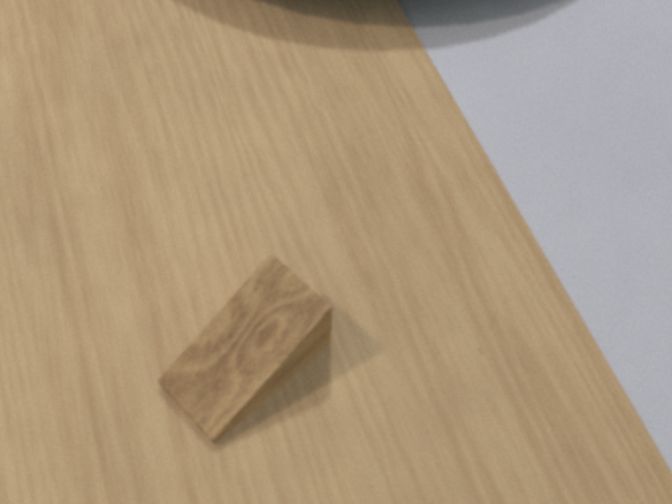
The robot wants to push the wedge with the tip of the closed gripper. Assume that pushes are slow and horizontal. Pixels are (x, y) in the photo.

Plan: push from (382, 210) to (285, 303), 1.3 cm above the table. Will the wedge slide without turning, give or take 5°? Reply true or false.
true
